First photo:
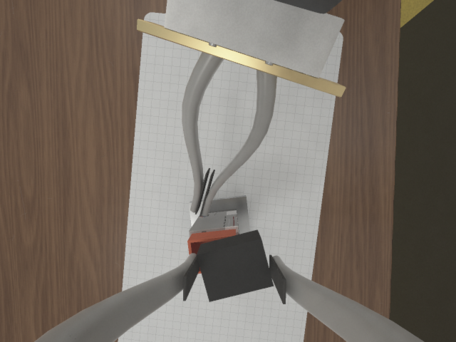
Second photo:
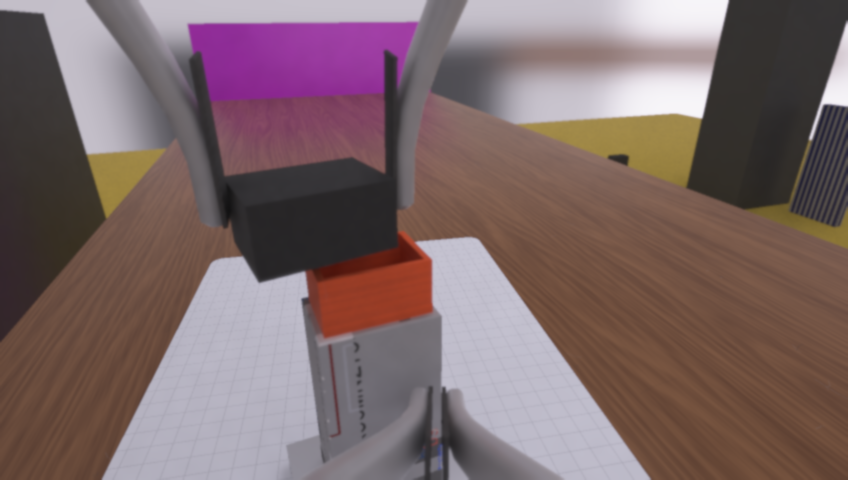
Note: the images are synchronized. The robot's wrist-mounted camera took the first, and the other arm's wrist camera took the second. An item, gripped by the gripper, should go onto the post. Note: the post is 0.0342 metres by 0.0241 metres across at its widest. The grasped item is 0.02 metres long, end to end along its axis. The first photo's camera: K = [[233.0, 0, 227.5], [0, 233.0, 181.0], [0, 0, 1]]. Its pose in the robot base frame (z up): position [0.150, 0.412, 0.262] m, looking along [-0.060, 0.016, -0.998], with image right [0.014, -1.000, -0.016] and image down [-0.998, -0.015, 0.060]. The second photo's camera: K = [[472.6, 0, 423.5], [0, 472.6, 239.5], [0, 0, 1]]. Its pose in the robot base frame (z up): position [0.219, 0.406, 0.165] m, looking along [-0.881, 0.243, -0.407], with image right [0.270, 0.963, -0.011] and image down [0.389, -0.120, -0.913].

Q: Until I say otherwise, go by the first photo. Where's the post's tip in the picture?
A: (213, 255)

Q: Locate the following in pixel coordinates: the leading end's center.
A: (234, 257)

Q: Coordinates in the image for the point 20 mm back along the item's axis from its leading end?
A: (235, 270)

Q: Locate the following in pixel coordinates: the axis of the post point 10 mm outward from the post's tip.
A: (212, 261)

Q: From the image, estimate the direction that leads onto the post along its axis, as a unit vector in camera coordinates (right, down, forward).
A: [0.02, -0.06, 1.00]

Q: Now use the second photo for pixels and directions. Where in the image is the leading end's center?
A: (315, 245)

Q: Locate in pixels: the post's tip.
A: (365, 253)

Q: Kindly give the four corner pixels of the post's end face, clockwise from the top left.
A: (302, 248), (403, 230), (432, 259), (317, 282)

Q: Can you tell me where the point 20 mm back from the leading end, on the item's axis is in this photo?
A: (307, 179)

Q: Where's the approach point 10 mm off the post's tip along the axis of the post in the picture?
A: (363, 223)

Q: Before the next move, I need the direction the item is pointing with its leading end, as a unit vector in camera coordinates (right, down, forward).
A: [0.01, 0.91, 0.41]

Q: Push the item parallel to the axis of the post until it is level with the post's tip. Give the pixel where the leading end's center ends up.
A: (316, 261)

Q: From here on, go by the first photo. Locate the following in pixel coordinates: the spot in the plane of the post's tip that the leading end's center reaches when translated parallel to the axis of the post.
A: (234, 254)

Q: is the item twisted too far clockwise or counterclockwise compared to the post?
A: counterclockwise

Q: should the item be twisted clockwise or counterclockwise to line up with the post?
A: clockwise

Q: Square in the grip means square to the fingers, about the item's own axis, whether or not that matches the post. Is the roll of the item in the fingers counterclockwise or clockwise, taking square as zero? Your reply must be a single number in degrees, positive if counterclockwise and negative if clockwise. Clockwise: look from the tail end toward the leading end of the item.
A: 15.8

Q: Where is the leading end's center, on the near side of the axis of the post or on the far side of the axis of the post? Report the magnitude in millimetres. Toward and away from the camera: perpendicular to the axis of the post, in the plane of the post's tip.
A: Near side, 1.9 mm

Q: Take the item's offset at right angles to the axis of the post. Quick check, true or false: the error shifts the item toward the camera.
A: True
